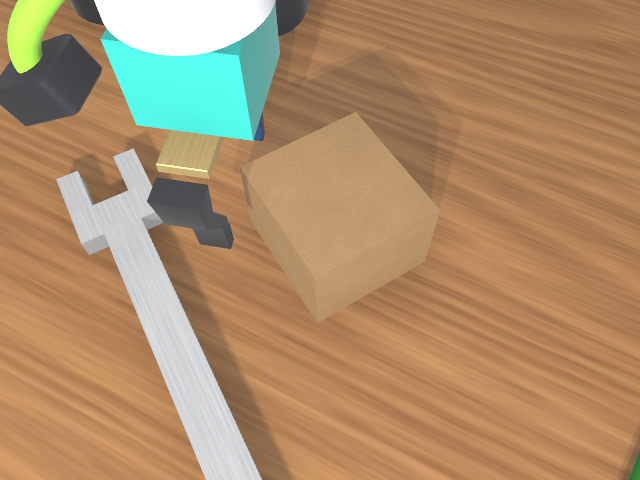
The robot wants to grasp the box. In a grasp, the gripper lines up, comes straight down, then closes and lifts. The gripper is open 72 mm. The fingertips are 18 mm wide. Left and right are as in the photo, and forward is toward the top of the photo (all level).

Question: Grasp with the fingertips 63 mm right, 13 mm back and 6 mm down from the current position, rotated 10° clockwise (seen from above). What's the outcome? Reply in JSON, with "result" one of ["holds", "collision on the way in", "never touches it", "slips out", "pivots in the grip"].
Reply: {"result": "collision on the way in"}
